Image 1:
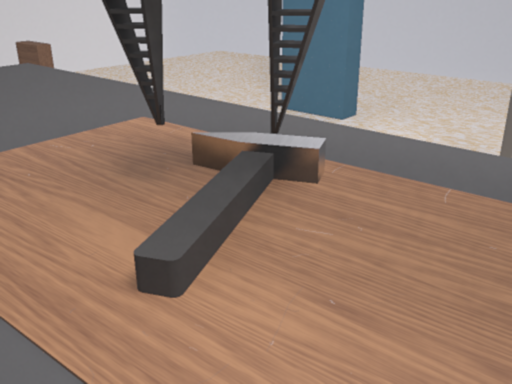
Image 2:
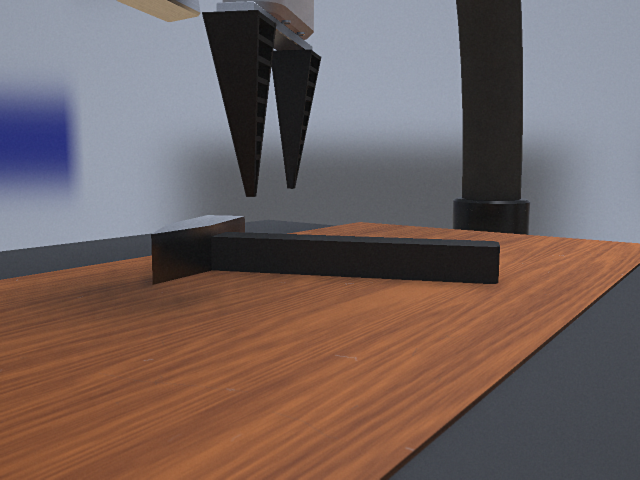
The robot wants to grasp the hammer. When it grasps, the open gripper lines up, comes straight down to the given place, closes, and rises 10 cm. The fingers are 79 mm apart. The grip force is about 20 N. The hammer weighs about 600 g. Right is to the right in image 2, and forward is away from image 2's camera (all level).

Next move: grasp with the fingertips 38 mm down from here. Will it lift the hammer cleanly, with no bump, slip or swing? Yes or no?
No
